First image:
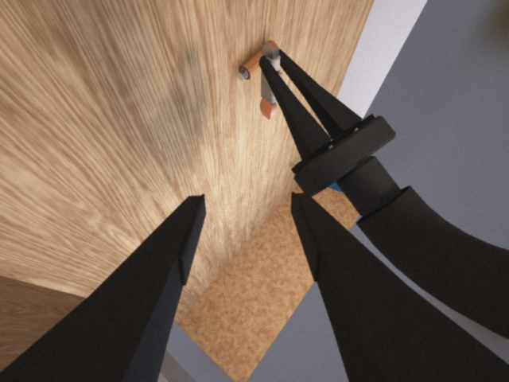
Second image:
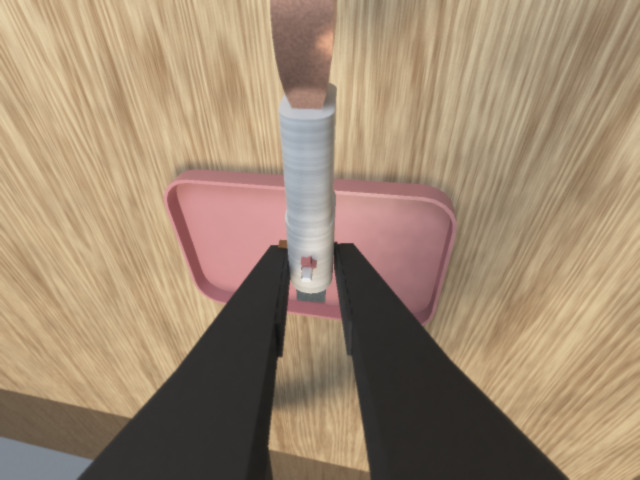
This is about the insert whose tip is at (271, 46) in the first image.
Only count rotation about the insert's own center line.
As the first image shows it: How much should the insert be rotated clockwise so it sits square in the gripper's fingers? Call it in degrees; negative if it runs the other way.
6
